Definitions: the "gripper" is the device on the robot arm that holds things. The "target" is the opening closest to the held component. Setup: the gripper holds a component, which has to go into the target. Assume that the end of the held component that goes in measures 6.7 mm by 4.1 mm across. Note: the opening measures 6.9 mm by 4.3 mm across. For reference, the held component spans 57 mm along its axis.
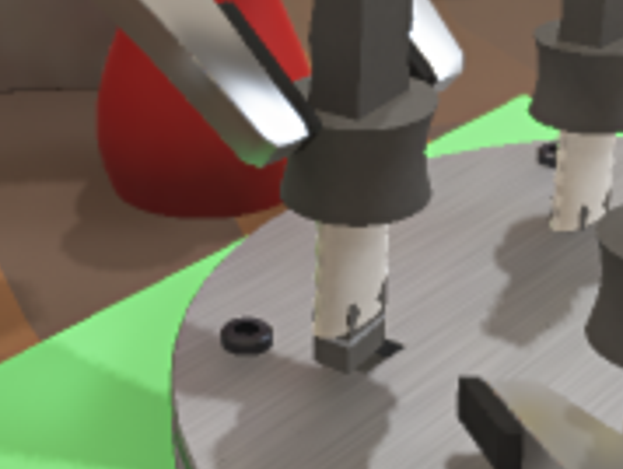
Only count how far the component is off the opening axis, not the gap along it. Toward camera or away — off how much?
2.1 mm toward the camera.
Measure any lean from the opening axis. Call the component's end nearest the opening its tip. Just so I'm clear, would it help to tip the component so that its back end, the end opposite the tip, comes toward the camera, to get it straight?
No
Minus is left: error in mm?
-2.0 mm
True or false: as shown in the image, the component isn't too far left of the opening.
False
